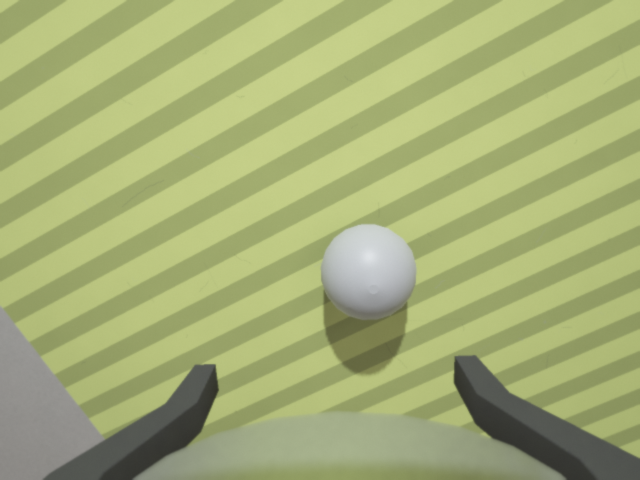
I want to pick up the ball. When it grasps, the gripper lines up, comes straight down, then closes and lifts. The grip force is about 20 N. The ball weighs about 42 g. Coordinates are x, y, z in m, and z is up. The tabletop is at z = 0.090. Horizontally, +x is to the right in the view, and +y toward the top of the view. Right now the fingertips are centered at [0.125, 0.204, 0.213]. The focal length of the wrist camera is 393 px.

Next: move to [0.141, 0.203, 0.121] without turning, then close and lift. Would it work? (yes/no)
yes

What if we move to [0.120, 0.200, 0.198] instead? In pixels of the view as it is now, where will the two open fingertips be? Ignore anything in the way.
[215, 360] and [423, 353]
